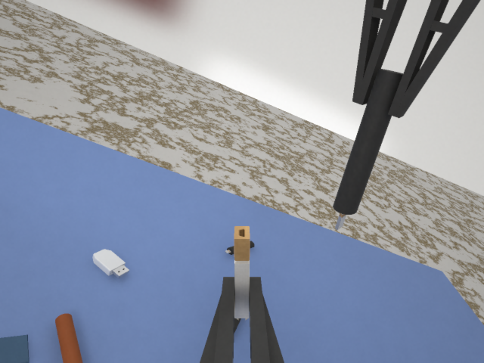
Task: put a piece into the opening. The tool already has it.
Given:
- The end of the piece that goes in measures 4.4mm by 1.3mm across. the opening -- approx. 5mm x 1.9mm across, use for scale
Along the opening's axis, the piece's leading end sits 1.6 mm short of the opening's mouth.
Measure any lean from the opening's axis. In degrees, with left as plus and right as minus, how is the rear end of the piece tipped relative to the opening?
-11°
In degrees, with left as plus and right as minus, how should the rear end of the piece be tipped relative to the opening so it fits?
+11°
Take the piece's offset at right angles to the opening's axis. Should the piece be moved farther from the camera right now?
No
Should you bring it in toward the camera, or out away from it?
In toward the camera
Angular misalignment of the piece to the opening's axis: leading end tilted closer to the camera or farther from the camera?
closer
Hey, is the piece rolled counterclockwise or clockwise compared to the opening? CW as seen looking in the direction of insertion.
clockwise
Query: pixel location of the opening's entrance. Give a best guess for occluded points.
x=242, y=232
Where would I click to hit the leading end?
x=338, y=227
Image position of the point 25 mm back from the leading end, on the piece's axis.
x=361, y=160
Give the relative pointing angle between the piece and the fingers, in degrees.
5
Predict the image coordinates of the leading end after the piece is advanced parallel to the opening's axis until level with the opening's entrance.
x=337, y=231
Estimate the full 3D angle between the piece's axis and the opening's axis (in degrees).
11
